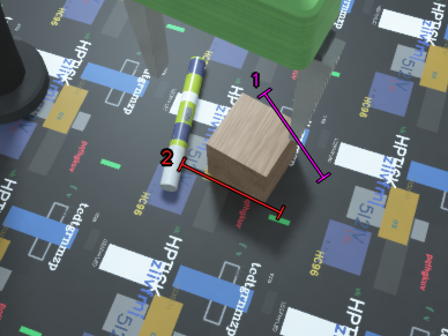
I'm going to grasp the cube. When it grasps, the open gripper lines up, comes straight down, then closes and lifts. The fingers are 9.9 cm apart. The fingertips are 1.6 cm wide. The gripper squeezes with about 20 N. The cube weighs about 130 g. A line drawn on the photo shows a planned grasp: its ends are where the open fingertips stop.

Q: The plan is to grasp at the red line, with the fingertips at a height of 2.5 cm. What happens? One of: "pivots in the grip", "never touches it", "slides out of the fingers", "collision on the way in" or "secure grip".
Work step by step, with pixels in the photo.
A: Open fingertips: (181, 164) and (280, 212)
Way in: clear.
Between the pads: nothing. They close 0.2 cm to the side of it.
Answer: never touches it
